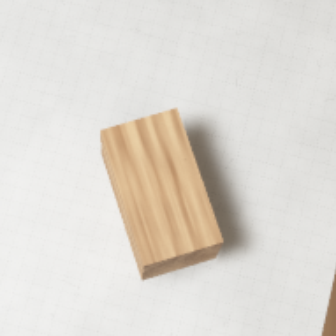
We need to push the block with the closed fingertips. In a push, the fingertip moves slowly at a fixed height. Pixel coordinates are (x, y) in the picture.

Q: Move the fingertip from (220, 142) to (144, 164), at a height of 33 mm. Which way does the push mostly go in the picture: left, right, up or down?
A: left

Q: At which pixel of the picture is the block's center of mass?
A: (159, 195)

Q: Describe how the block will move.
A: It slides, and turns counterclockwise by about 35° (seen from above).
